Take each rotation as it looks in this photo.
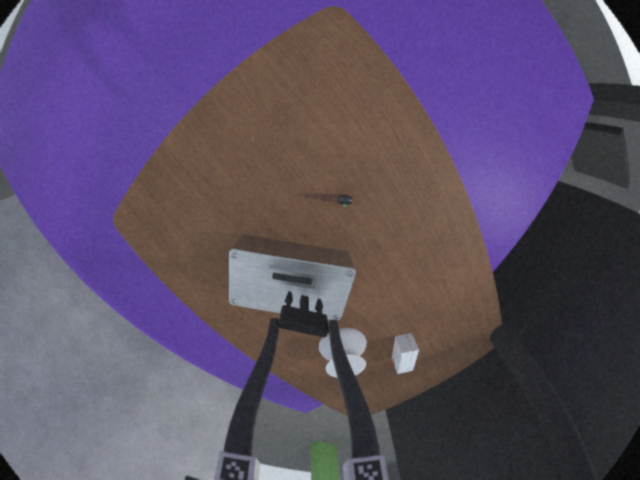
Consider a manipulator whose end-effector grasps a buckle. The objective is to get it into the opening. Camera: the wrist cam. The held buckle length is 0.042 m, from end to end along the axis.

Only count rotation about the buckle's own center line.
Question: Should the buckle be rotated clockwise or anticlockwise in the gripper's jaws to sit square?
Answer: Anticlockwise
